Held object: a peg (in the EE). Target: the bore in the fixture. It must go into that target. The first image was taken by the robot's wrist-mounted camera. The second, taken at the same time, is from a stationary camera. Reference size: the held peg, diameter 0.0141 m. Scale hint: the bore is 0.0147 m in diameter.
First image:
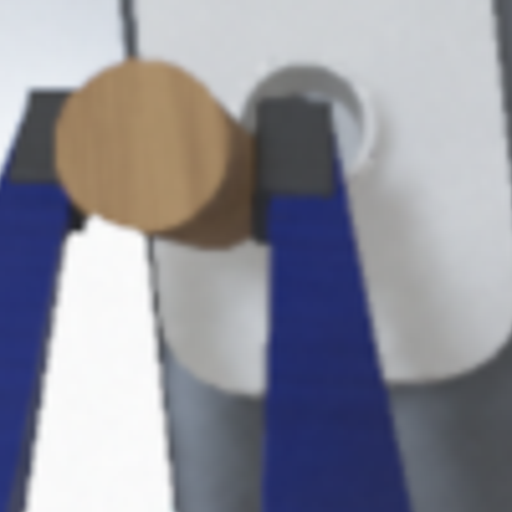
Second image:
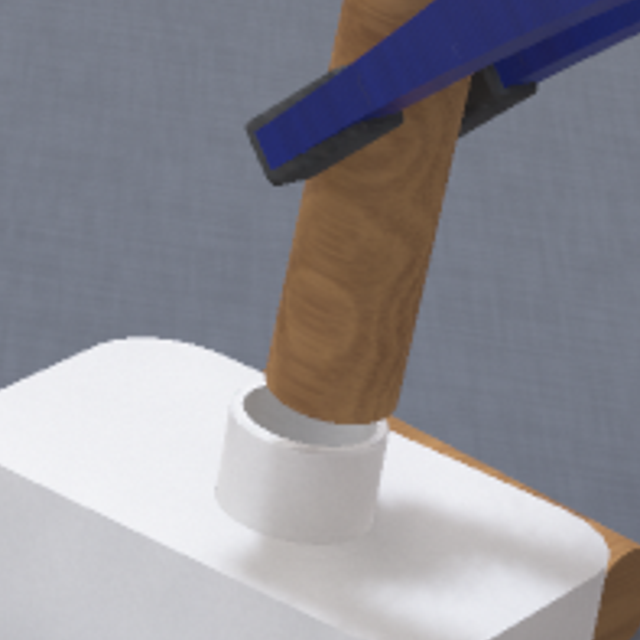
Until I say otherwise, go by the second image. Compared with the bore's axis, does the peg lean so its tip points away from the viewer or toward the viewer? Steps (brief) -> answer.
If it were straight, the peg would be seen about 65° from end-on
It's seen about 60° from end-on
Its back end leans 65 - 60 = 5° toward the viewer, so its tip points away from the viewer
So: Away
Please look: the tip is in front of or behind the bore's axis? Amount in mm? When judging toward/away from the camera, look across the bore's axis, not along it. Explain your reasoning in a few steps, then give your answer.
Tip at (331, 388), bore at (310, 414)
Gap along the axis ≈ 9.7 mm
Pushed straight in, it lands at (316, 470)
Its miss has a component of 53.6 px toward the viewer
Scale that way ≈ 4.12 px/mm
Offset = 53.6 / 4.12 = 13.0 mm
So: In front, 13.0 mm
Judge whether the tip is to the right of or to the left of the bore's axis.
Right
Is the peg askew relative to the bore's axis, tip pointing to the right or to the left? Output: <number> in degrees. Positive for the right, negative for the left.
-2
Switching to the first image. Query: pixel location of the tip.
(213, 187)
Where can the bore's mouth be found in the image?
(303, 124)
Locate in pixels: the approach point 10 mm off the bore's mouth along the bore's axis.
(302, 109)
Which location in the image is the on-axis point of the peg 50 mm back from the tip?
(149, 149)
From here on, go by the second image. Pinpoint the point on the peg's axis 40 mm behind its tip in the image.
(404, 51)
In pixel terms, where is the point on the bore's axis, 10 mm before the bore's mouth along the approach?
(324, 331)
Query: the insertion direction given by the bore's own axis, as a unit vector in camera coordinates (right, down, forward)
[-0.11, 0.93, 0.35]
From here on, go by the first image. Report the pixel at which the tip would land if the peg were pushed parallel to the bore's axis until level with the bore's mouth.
(218, 198)
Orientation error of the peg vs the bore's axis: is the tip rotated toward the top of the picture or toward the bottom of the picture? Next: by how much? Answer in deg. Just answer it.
Up, 4 degrees
